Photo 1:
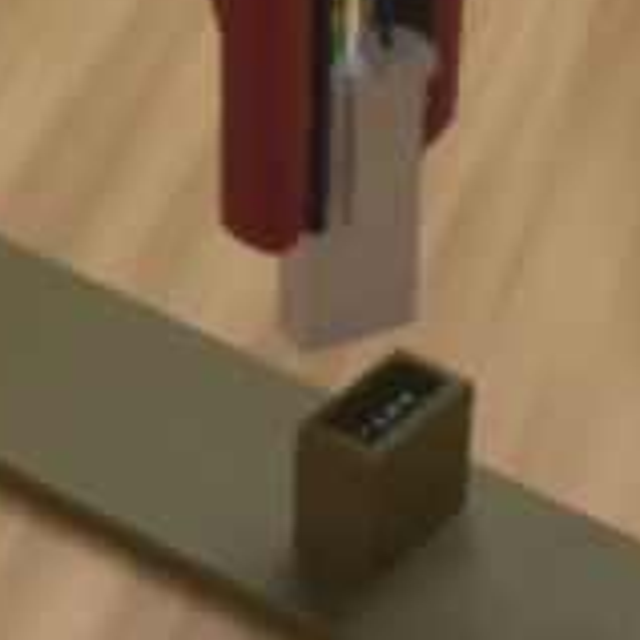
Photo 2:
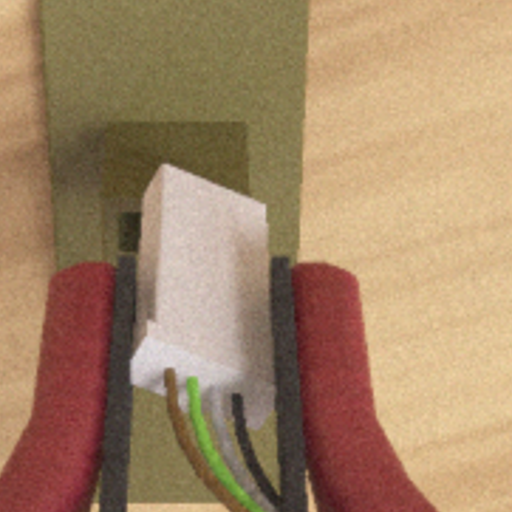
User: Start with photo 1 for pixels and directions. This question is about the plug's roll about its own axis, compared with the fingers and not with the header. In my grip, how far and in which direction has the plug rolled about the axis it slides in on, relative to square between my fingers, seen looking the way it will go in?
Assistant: 26.5° clockwise

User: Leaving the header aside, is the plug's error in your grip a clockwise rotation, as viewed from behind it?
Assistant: Yes

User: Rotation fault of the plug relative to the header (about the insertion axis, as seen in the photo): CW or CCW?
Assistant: CW

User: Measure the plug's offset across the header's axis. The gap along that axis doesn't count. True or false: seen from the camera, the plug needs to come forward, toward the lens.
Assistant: True

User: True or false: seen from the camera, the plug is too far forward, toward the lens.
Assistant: False

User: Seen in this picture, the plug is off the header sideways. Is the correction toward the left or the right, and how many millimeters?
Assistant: Toward the right, 3.5 mm

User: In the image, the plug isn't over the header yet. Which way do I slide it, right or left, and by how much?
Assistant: Right, 3.5 mm
